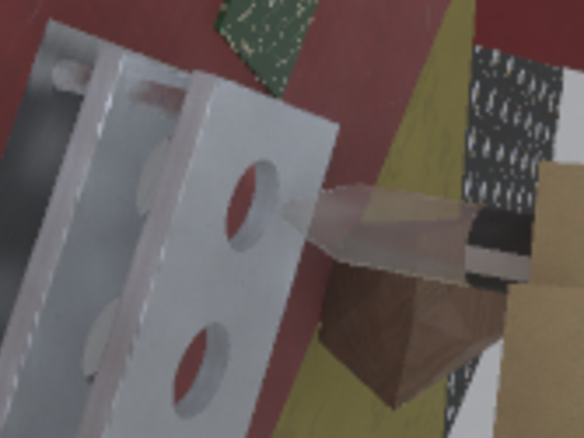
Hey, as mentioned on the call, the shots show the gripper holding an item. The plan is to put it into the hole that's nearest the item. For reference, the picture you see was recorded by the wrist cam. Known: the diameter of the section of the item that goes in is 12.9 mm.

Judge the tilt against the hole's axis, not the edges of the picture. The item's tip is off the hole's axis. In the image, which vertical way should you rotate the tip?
Up
